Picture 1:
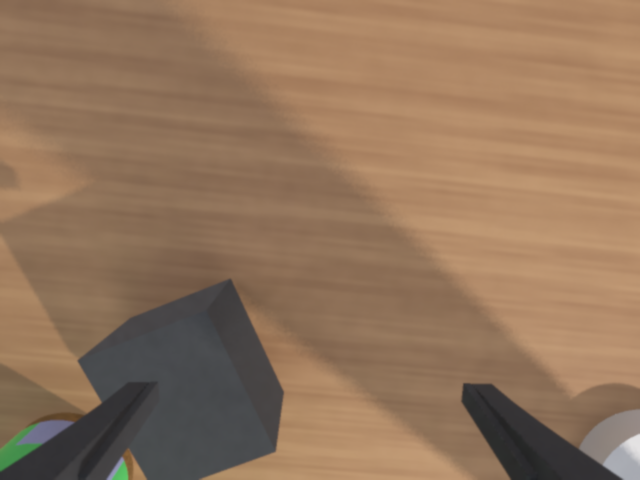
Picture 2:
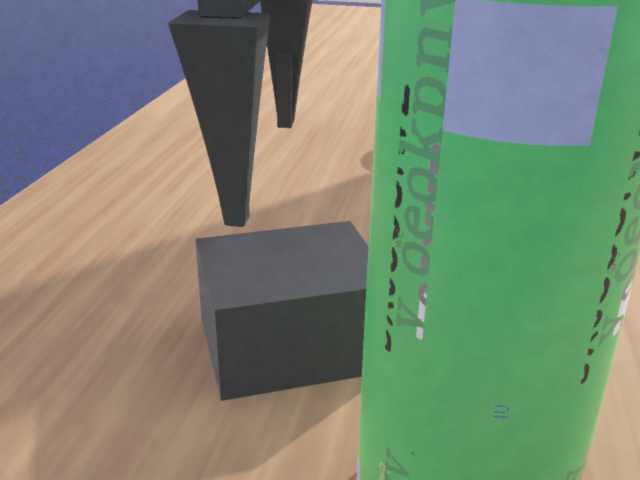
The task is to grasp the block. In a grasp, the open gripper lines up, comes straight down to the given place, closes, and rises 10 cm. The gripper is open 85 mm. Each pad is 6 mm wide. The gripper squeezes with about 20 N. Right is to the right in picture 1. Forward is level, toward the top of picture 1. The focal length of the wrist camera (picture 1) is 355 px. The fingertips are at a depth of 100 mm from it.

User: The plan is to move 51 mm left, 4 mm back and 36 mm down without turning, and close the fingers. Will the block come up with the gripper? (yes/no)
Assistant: yes

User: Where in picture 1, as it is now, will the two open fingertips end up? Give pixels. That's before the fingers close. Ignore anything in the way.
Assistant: [64, 342] and [289, 344]

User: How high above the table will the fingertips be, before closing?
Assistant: 11 mm
